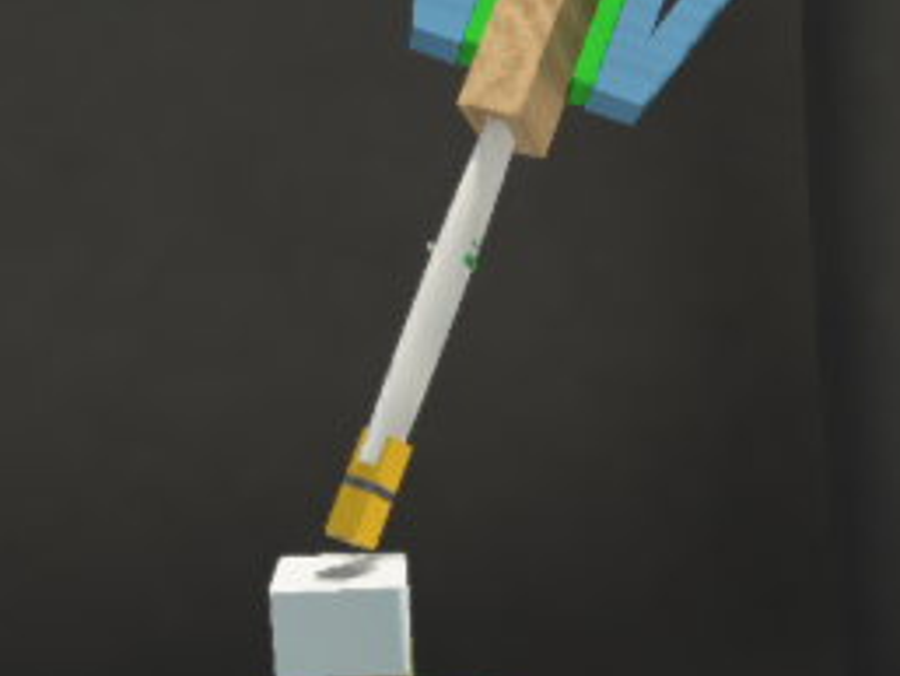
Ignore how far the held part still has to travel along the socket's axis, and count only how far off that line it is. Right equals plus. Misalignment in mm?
1 mm
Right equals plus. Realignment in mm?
-1 mm
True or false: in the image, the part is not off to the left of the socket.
True
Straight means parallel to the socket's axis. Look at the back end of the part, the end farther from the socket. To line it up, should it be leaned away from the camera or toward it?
Toward it
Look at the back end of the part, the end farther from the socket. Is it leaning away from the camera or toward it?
Away
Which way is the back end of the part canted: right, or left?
It's canted right.
